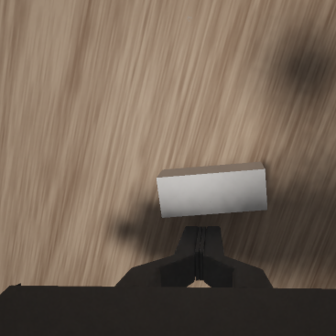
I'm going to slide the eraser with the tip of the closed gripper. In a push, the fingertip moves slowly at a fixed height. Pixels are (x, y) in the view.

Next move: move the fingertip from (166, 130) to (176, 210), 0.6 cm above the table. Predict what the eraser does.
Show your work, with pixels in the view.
In the view, it goes mostly down.
The center of mass is at (212, 188).
The push's line passes left of the center of mass.
Pushing down, left of the center of mass, turns it counterclockwise.
Answer: It slides, and turns counterclockwise by about 45° (seen from above).
